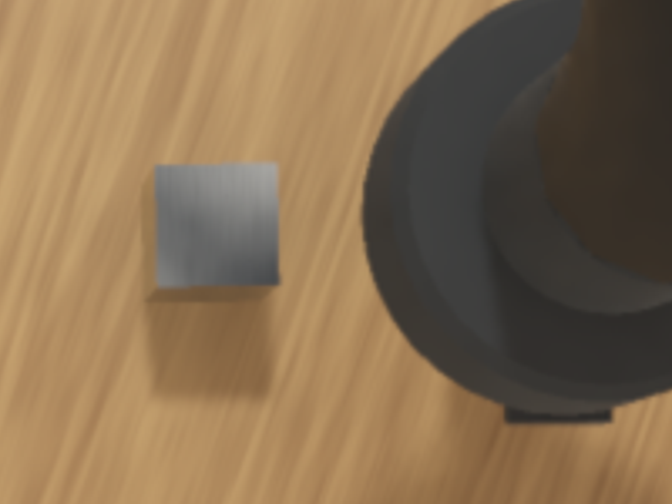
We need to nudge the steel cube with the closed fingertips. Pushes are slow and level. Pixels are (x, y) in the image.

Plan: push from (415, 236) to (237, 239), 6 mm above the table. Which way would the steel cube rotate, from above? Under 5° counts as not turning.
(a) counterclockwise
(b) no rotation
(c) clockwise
b
